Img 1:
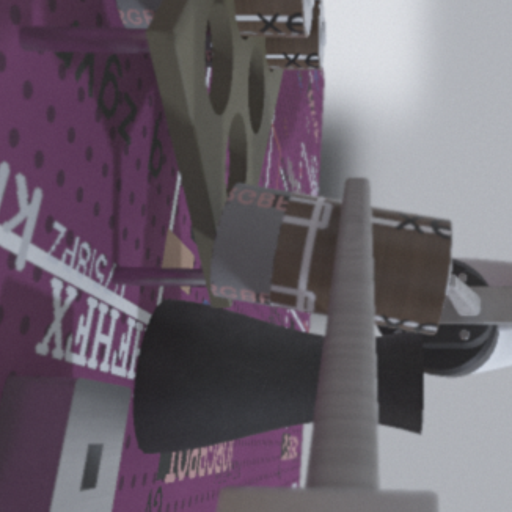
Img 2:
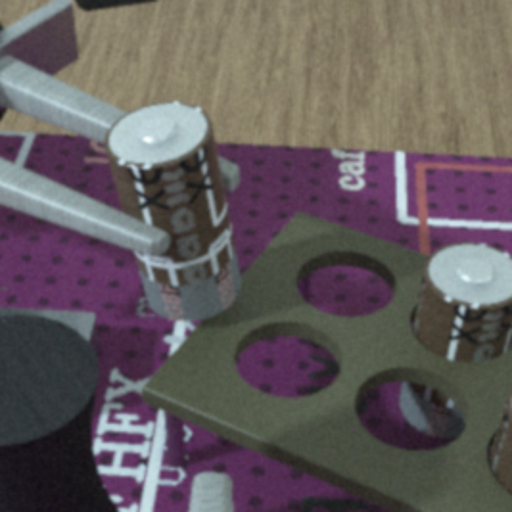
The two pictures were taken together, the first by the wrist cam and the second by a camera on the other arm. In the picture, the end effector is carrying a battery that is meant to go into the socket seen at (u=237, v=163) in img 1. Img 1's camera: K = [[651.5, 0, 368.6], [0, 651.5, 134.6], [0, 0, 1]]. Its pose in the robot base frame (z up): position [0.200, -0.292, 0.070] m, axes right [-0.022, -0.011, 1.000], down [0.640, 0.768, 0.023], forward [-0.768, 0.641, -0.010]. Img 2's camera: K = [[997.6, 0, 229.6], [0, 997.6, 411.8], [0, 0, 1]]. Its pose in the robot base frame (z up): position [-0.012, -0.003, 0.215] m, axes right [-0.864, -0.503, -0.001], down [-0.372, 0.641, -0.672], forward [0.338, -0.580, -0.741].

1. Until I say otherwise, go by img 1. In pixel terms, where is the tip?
[227, 238]

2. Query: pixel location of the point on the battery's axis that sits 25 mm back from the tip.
[334, 257]

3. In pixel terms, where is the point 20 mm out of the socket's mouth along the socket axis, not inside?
[309, 165]

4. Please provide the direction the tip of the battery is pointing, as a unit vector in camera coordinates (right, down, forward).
[-0.99, -0.17, 0.02]

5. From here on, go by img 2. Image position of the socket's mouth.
[288, 358]

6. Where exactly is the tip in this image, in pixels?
[194, 288]

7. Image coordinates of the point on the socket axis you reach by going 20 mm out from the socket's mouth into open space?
[291, 300]

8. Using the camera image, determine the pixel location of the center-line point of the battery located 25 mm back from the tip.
[177, 216]

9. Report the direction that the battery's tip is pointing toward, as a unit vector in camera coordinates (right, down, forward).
[0.14, 0.64, 0.76]

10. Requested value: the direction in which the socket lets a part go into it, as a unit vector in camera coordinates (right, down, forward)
[0.00, 0.67, 0.74]

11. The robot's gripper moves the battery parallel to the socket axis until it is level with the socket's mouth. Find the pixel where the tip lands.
[194, 300]

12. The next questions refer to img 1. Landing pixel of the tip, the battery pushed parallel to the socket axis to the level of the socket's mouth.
[208, 238]

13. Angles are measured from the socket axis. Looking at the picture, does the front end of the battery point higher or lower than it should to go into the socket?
higher

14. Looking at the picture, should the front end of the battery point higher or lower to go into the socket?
lower

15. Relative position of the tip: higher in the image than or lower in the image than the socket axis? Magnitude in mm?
Lower, 18.7 mm

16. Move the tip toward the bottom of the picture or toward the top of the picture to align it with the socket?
Up

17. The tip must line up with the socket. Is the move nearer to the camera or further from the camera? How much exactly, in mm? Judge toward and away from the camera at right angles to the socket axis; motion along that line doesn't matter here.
Further, 28.0 mm

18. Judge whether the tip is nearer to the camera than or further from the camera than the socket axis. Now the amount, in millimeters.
Nearer, 28.0 mm
